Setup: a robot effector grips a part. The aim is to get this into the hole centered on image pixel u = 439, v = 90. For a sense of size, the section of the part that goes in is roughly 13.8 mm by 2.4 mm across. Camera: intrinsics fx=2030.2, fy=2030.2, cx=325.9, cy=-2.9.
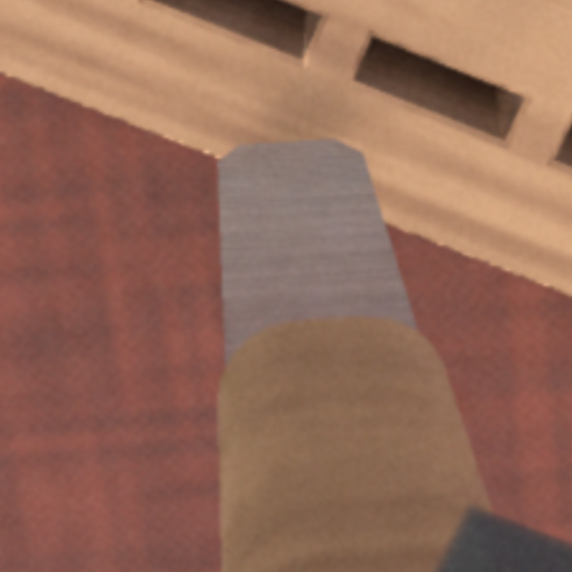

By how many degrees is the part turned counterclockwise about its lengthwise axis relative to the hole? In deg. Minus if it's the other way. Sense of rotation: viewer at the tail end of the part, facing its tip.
25
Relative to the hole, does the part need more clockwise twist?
Yes.
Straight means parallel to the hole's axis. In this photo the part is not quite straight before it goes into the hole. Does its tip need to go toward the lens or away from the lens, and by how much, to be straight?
Toward the lens, 7°
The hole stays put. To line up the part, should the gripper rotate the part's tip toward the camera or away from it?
Rotate the tip 7° toward the camera.
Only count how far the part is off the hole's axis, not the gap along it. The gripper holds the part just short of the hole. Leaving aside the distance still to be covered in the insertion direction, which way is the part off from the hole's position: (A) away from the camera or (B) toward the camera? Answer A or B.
A
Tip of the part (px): (287, 147)
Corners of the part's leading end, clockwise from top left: (239, 144), (334, 138), (335, 150), (239, 156)
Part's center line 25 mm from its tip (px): (300, 222)
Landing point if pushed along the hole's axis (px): (287, 140)
